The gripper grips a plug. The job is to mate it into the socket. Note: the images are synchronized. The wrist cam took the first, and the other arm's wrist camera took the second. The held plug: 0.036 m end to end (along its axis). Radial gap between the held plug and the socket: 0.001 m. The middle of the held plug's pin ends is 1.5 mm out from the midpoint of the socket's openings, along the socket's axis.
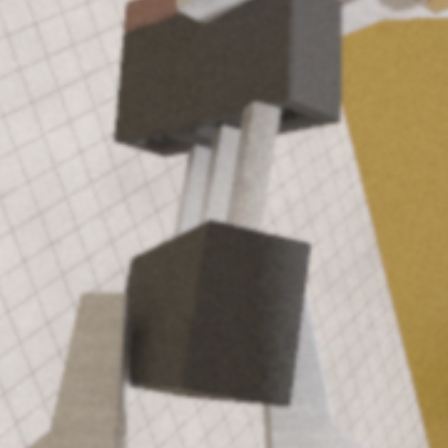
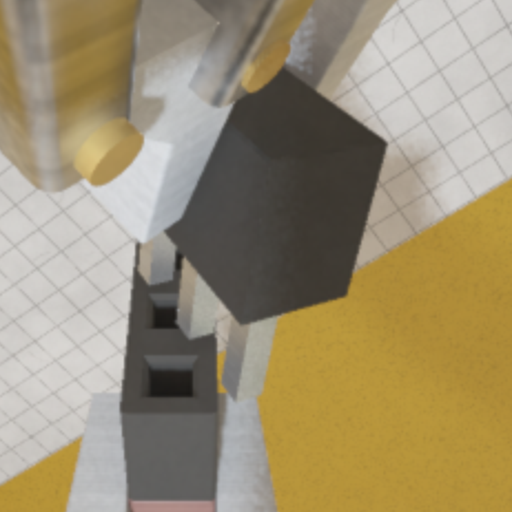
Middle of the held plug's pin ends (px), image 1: [230, 131]
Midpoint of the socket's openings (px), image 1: [220, 132]
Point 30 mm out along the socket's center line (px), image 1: [209, 341]
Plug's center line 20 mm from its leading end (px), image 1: [206, 271]
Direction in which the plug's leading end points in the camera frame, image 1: [0.16, -0.93, 0.32]
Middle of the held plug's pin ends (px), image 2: [194, 327]
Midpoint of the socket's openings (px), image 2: [172, 310]
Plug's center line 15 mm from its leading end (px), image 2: [207, 233]
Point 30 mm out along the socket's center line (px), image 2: [167, 116]
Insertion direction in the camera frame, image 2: [0.00, 0.78, 0.63]
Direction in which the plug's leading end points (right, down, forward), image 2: [-0.10, 0.81, 0.58]
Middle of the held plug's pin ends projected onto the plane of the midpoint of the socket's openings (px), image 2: [194, 335]
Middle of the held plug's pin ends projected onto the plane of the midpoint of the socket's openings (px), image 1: [230, 121]
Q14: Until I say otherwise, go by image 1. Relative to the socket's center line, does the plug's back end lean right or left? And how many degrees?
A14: 6.4° left
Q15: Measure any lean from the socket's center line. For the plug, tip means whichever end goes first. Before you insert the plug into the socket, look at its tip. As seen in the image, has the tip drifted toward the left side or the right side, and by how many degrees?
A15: The right side, 6.4 degrees
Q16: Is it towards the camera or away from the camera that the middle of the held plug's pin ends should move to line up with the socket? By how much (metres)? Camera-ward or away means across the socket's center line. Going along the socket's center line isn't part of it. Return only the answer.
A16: 0.006 m away
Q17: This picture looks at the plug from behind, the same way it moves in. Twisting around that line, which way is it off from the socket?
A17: Counterclockwise.
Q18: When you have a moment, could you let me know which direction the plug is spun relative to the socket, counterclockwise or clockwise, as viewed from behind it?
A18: Counterclockwise
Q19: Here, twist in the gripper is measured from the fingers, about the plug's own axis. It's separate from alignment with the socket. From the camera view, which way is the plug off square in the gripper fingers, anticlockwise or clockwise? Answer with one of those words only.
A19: clockwise
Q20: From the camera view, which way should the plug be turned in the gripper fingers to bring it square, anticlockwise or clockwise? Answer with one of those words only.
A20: anticlockwise
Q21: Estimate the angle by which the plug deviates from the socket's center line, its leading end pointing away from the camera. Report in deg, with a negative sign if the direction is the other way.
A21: 1.8
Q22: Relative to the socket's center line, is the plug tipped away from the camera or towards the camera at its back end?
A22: Towards
